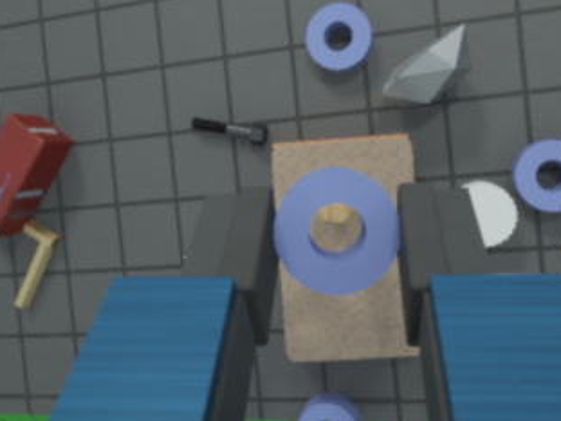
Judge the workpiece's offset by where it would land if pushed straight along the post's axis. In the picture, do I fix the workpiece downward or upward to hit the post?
Fix it upward in the picture.
